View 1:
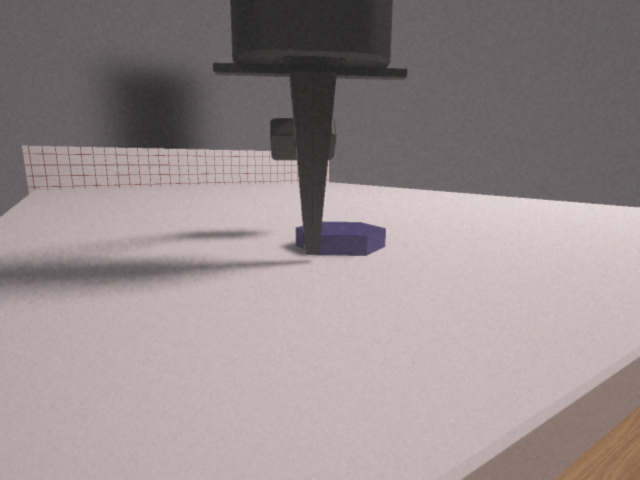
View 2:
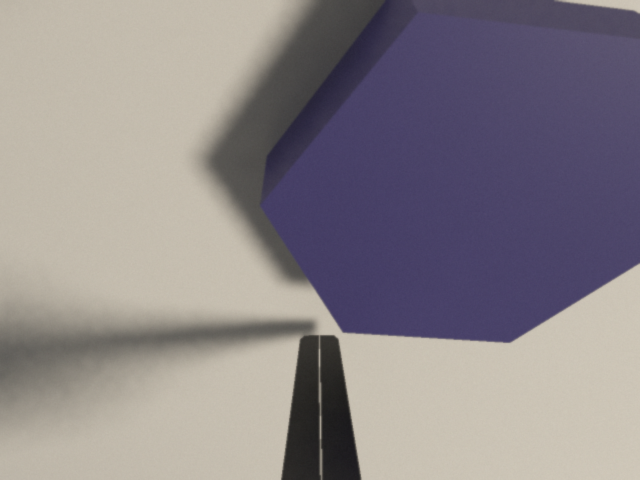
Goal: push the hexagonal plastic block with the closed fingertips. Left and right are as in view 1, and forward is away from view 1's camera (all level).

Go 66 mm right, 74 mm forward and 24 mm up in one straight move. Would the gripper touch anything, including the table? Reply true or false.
true
